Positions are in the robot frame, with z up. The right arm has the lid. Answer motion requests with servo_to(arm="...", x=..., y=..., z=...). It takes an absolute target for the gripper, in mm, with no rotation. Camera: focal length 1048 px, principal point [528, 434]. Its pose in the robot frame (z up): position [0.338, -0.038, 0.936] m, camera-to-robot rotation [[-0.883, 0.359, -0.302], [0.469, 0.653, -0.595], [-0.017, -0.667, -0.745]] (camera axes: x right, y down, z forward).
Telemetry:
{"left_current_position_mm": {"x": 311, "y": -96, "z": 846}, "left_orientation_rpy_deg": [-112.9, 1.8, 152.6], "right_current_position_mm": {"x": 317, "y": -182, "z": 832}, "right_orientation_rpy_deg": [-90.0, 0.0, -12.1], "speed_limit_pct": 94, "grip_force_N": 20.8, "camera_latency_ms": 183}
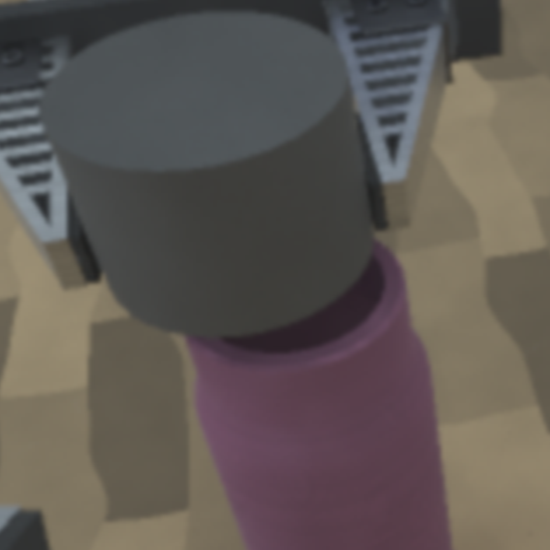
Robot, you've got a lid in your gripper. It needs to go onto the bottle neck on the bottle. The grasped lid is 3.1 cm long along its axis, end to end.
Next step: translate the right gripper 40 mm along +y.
servo_to(arm="right", x=317, y=-142, z=832)
